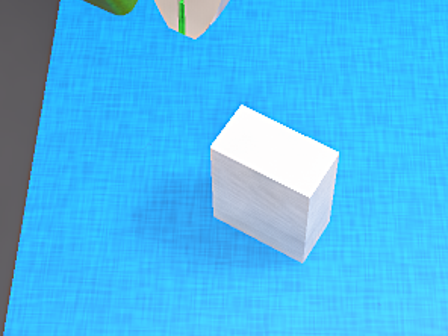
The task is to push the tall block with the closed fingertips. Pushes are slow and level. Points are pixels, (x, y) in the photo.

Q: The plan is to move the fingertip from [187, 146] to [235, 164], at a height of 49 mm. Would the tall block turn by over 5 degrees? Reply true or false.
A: false

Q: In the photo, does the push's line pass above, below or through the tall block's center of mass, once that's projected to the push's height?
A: Through it

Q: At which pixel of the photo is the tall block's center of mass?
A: [272, 186]

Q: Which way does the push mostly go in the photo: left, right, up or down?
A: right
